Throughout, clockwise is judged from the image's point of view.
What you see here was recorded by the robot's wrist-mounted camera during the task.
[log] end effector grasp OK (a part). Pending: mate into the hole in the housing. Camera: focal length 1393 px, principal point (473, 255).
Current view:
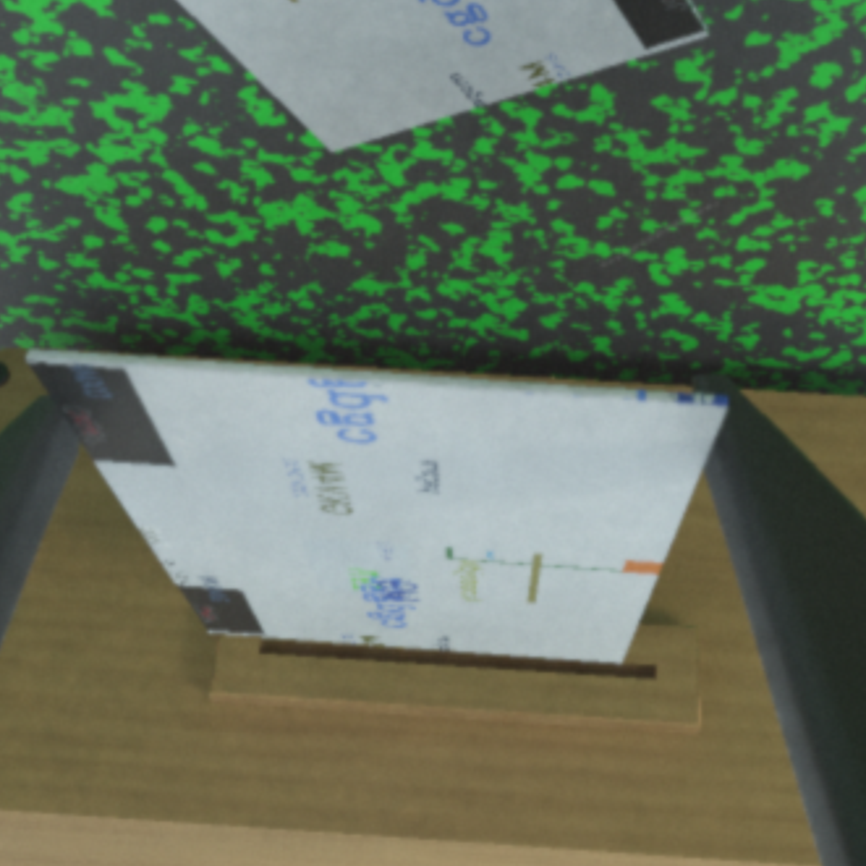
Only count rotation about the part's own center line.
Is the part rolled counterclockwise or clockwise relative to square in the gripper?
Clockwise
